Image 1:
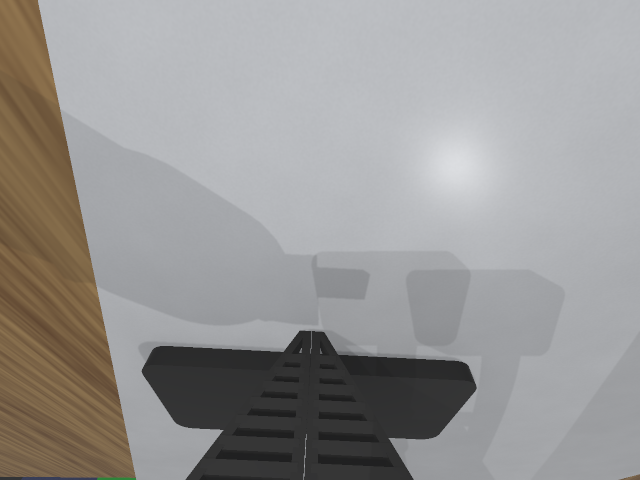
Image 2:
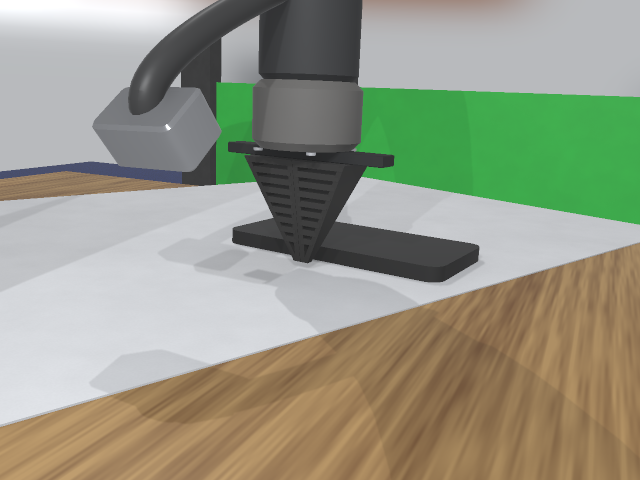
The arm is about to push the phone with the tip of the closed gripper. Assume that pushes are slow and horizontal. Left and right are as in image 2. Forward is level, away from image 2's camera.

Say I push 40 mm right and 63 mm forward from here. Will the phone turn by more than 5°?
No
